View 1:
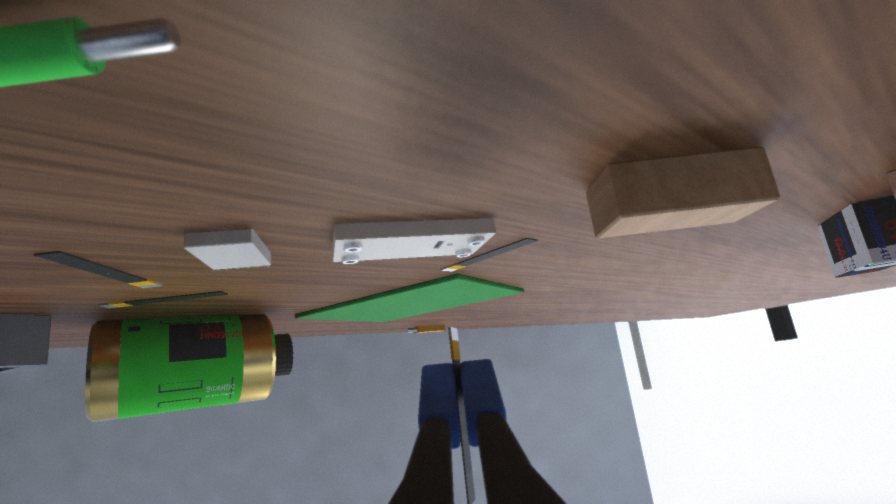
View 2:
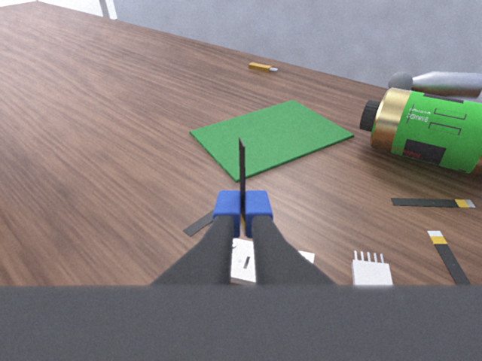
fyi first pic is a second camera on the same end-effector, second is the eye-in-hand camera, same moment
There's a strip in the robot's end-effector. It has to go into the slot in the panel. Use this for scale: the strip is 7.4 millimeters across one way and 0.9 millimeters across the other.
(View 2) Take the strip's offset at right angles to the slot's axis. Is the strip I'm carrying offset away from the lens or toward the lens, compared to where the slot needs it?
It's offset toward the lens.

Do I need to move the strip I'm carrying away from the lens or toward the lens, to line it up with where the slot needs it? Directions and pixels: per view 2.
I need to move it away from the lens.

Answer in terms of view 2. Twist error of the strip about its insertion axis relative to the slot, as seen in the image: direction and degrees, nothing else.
counterclockwise 32°

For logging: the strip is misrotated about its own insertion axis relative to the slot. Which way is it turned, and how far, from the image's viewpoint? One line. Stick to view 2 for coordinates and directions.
counterclockwise 32 degrees

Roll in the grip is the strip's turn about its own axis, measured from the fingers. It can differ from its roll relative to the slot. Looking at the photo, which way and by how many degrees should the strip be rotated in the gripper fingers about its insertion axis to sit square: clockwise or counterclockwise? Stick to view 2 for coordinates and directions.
clockwise, 16°

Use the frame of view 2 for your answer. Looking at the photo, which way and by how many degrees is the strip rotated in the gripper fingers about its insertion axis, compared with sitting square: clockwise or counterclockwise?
counterclockwise, 16°

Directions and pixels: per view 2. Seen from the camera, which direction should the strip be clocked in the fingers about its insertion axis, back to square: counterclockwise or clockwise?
clockwise

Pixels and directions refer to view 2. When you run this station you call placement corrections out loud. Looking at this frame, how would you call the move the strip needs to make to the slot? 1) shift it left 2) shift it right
2
